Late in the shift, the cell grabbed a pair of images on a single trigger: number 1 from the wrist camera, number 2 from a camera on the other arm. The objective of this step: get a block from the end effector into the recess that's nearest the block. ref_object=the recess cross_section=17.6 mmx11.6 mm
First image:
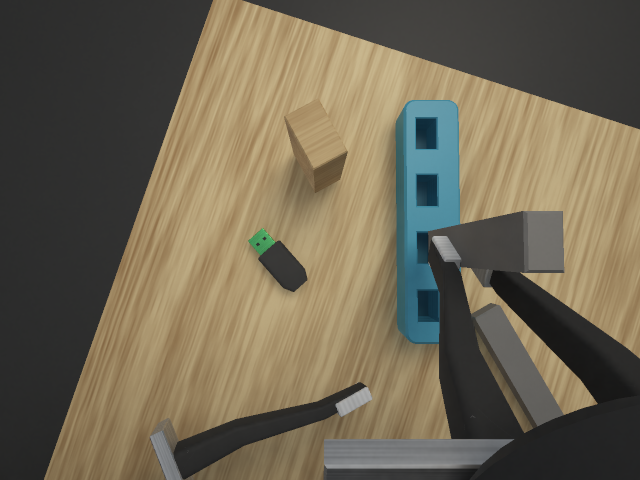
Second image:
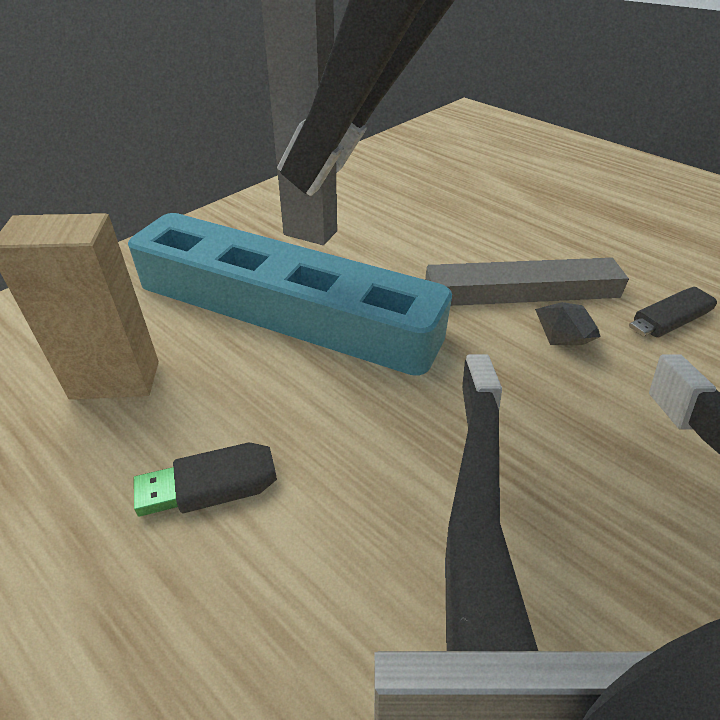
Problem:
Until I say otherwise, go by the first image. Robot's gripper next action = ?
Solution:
It's lined up and straight, so guide it straight in.
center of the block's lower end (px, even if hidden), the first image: [438, 247]
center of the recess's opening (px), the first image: [427, 248]
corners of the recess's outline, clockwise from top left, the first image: [417, 232], [438, 232], [438, 263], [417, 263]
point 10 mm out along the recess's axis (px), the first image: [433, 247]
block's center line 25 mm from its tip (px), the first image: [456, 246]
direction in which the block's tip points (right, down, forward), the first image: [0.00, 0.04, 1.00]
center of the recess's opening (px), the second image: [313, 276]
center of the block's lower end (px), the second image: [310, 234]
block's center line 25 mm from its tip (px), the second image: [307, 169]
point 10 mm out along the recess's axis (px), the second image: [311, 255]
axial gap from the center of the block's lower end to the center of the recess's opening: 19.1 mm
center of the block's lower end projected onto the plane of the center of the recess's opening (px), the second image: [313, 277]
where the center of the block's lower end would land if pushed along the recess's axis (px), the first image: [427, 248]
